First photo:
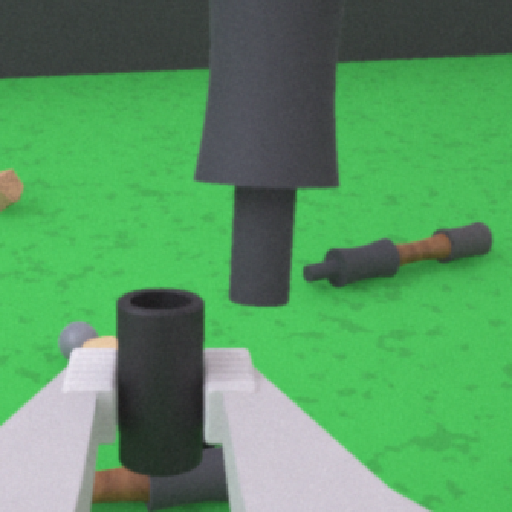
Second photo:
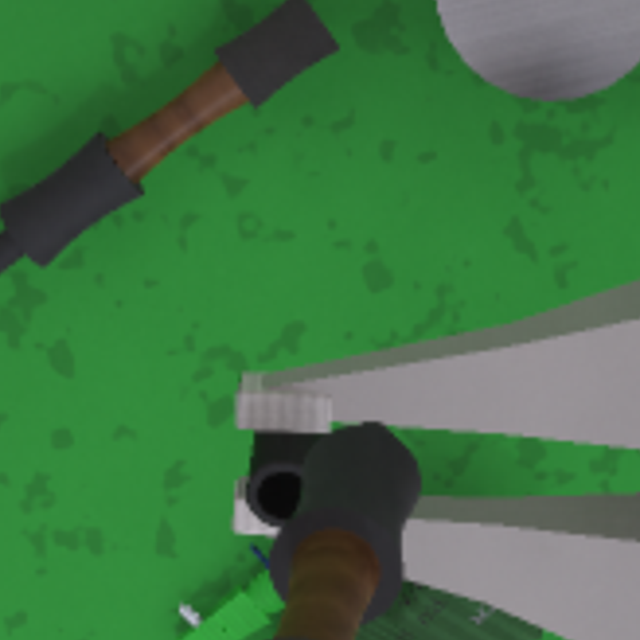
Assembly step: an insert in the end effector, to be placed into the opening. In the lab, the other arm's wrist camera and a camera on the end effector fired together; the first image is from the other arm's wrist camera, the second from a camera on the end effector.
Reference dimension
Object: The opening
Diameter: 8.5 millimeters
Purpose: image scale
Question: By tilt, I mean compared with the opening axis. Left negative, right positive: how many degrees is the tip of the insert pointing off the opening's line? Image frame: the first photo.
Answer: -2°

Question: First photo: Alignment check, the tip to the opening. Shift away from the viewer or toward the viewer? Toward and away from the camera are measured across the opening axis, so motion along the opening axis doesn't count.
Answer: away

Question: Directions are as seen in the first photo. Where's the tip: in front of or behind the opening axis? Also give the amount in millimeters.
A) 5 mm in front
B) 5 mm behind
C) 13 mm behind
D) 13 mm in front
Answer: D

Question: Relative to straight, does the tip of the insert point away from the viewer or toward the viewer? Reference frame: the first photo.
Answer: toward
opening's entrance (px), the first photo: [160, 299]
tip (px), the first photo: [258, 301]
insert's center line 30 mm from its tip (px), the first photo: [274, 45]
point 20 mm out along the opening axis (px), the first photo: [160, 152]
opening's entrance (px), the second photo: [283, 496]
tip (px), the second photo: [372, 442]
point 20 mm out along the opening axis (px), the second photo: [277, 558]
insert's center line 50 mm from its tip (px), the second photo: [326, 600]
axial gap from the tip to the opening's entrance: 4 mm
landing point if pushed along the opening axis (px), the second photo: [372, 431]
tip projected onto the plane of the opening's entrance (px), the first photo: [257, 331]
